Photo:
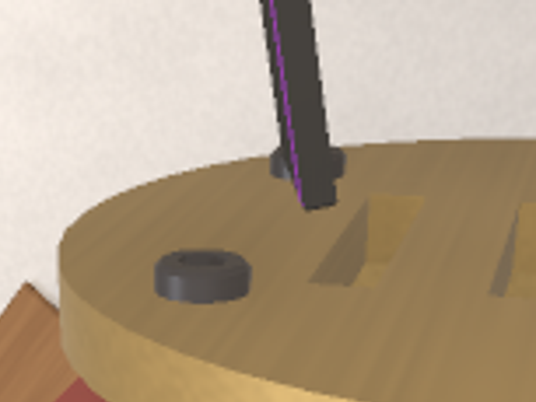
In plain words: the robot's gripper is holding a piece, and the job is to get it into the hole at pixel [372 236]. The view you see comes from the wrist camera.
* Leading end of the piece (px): (308, 181)
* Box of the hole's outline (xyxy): [306, 193, 427, 287]
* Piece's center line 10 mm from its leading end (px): (284, 16)
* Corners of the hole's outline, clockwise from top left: (370, 193), (427, 196), (375, 287), (306, 283)
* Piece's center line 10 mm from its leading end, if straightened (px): (315, 13)
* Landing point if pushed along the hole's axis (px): (305, 244)
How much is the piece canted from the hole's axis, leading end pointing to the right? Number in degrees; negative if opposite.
11.3
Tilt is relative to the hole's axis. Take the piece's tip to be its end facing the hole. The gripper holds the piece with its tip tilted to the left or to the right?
The tip is tilted to the right.
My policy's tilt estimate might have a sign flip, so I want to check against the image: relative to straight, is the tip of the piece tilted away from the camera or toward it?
The tip is tilted toward the camera.
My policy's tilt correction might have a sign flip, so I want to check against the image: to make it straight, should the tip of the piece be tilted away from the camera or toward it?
The tip should be tilted away from the camera.
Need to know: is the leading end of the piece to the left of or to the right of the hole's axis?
Left
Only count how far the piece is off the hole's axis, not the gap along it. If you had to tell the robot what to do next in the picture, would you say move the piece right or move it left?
I'd say move it right.
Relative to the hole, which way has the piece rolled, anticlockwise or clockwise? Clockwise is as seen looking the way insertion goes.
Anticlockwise
